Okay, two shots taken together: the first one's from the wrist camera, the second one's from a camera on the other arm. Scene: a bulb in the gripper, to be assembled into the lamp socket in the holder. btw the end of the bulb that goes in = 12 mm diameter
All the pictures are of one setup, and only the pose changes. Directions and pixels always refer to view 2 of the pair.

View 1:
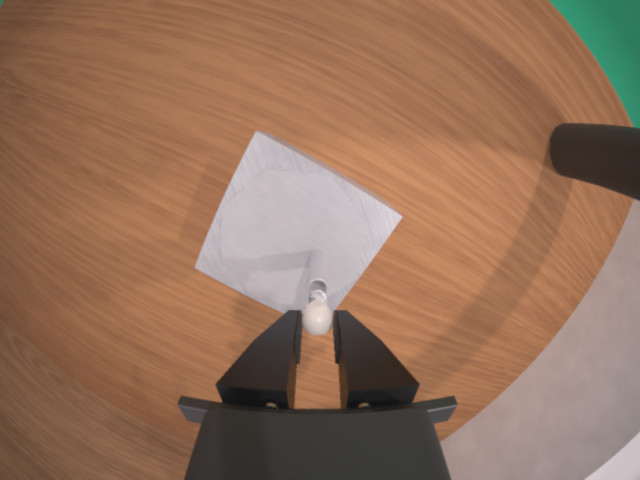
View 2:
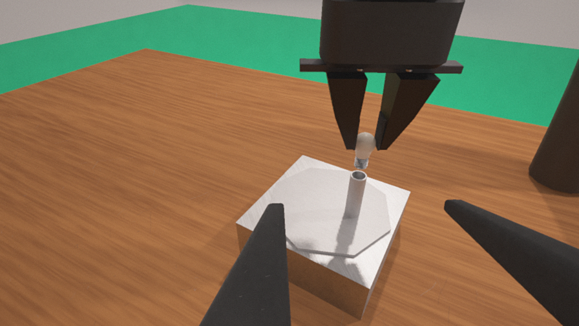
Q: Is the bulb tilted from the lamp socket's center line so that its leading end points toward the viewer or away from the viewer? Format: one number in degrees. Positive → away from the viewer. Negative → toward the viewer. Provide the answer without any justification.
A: 0

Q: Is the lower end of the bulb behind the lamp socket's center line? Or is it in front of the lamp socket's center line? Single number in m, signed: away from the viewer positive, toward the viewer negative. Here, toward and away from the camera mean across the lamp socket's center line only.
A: 0.0000

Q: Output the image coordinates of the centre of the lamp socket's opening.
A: (358, 175)

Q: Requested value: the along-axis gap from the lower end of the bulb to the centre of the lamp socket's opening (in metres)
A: 0.0109 m

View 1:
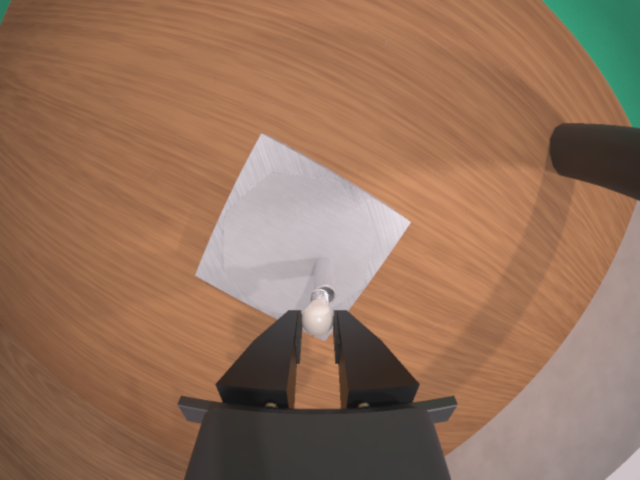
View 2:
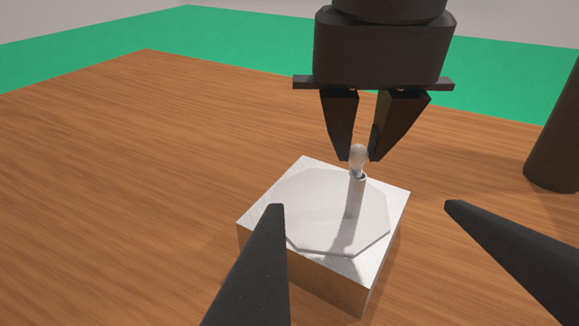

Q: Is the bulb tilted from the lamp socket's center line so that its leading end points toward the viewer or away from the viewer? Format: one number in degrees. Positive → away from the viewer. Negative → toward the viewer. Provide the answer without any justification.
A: +7

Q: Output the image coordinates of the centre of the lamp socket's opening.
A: (358, 175)

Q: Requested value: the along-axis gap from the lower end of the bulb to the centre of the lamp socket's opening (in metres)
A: 0.0008 m

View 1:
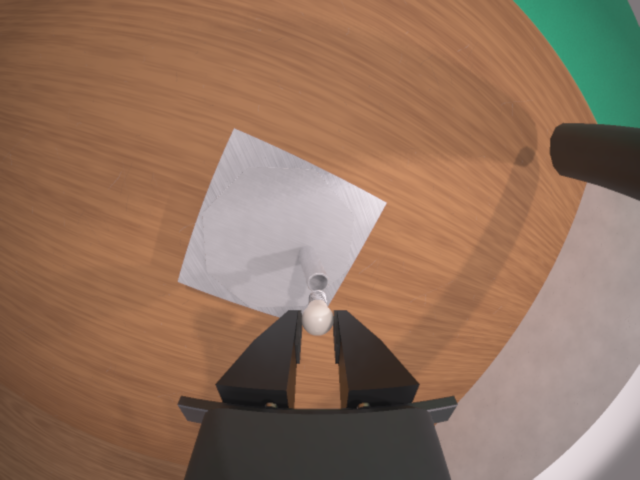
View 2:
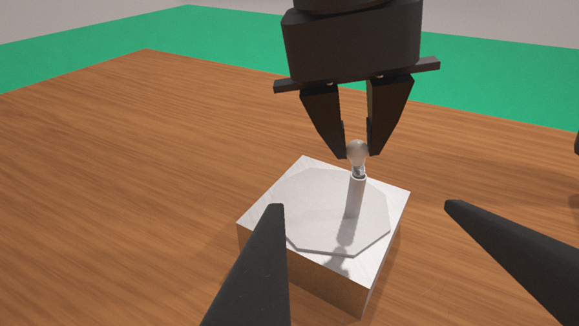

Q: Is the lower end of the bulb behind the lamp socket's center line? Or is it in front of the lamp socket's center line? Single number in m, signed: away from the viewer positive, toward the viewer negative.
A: -0.0065

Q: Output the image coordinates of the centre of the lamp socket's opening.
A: (358, 175)

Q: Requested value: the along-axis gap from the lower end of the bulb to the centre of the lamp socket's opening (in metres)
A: 0.0078 m

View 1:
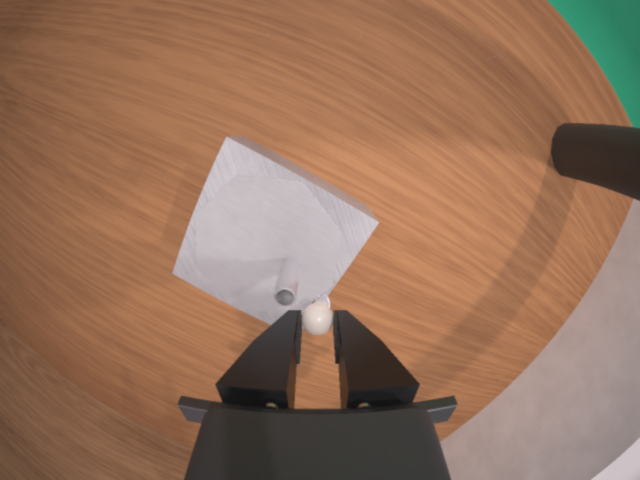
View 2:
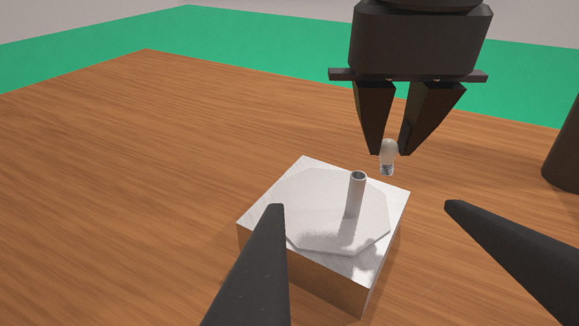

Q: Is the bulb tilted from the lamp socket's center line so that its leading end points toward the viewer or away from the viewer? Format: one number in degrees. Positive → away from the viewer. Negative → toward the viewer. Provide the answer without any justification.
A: -7

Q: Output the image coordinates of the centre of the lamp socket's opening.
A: (358, 175)

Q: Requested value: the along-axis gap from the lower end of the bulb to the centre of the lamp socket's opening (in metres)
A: 0.0035 m

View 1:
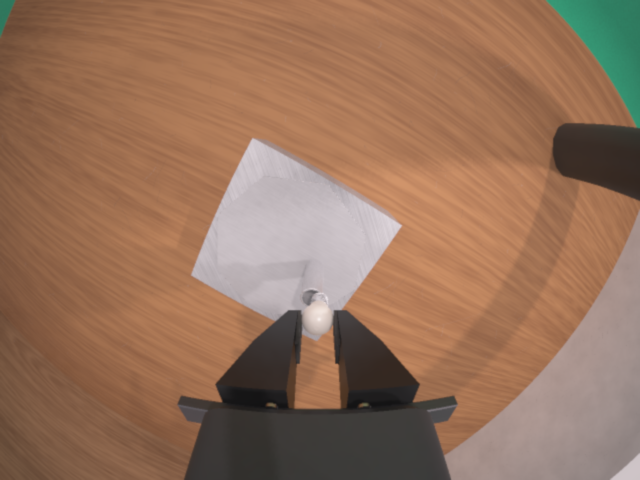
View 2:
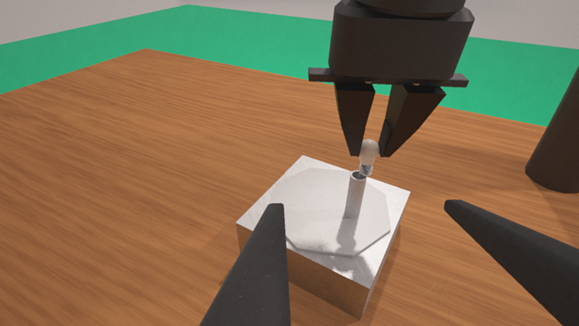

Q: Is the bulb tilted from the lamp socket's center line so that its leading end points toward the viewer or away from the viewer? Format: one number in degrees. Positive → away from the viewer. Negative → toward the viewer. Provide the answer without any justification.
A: -3

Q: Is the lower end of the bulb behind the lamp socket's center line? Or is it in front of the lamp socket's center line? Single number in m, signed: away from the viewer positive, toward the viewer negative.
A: +0.0022

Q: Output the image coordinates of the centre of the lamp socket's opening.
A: (358, 175)

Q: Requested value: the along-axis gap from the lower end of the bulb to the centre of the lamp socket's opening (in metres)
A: 0.0029 m
